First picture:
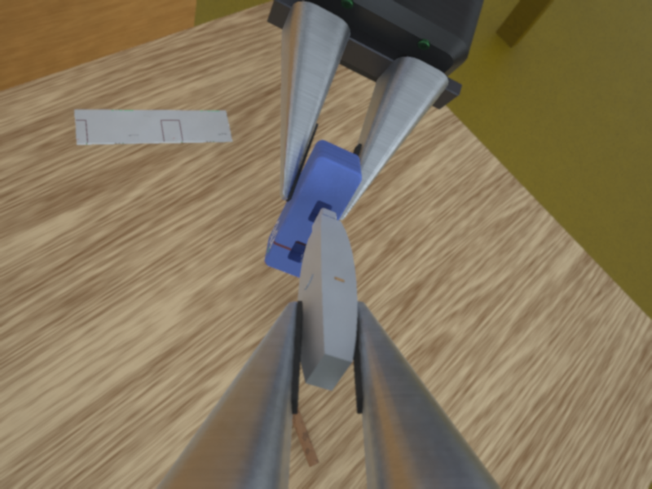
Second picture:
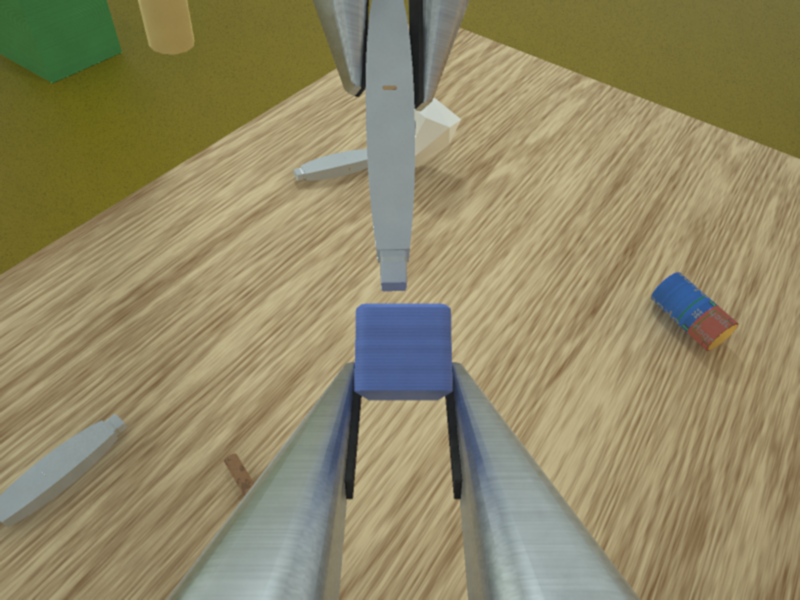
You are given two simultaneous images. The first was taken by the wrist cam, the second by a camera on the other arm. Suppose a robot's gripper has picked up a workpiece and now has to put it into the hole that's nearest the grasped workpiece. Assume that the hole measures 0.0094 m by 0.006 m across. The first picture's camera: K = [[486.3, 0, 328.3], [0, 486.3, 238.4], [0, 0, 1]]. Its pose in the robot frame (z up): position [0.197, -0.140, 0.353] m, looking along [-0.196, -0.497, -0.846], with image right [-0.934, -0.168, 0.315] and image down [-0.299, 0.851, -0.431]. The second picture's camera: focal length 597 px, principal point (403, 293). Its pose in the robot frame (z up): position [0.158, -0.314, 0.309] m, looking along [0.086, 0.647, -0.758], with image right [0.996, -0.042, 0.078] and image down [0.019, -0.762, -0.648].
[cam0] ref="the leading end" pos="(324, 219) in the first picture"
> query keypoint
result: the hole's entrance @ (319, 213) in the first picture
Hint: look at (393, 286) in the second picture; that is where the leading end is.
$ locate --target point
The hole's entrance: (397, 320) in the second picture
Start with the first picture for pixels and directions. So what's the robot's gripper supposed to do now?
Shift the workpiece 1.5 mm to the left and 1.4 mm away from the viewer. Then push it straight in.
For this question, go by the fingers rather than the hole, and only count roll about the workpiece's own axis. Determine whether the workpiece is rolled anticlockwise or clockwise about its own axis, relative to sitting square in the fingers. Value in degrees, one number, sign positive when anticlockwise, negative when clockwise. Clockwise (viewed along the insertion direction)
-25
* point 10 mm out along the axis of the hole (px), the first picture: (319, 227)
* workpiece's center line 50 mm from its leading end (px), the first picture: (326, 319)
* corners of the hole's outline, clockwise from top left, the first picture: (317, 199), (333, 206), (321, 226), (306, 219)
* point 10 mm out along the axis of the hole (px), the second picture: (397, 275)
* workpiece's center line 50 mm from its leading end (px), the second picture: (389, 78)
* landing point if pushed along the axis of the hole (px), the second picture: (393, 319)
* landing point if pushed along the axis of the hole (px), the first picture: (324, 209)
